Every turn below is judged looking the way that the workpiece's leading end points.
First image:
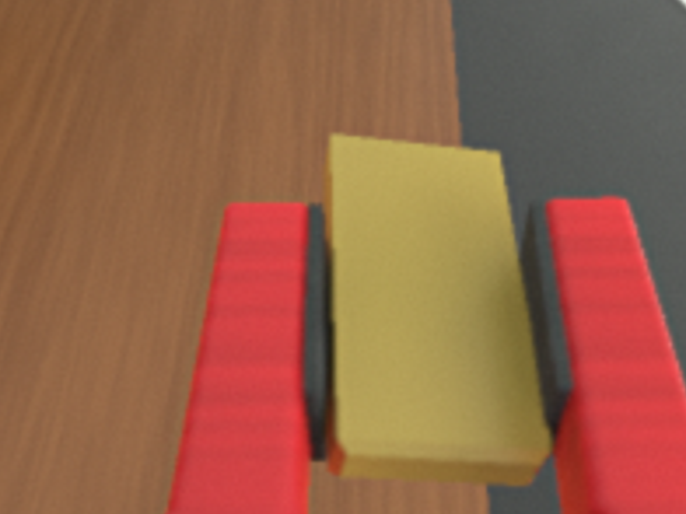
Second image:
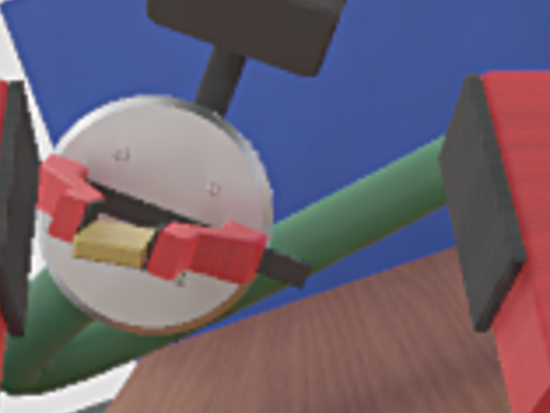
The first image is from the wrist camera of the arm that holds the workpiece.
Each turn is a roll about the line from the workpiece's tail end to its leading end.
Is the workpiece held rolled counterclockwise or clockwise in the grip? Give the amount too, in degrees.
11° clockwise
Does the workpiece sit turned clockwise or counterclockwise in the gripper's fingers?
clockwise
